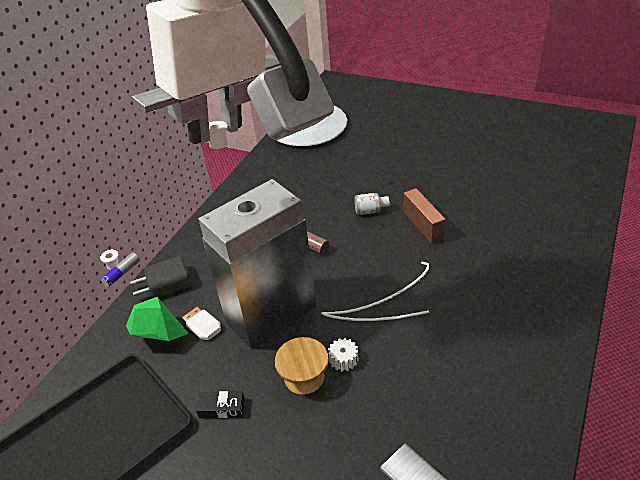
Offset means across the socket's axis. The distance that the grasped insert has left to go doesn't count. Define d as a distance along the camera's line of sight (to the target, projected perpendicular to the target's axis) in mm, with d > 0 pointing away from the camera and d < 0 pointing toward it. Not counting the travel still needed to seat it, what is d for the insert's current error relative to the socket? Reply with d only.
8.3

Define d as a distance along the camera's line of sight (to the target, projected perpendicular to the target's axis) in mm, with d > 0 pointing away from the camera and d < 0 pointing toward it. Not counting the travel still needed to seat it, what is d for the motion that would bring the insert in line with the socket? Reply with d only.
-8.3

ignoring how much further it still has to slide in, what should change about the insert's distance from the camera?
make it closer

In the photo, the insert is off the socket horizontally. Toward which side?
The left side
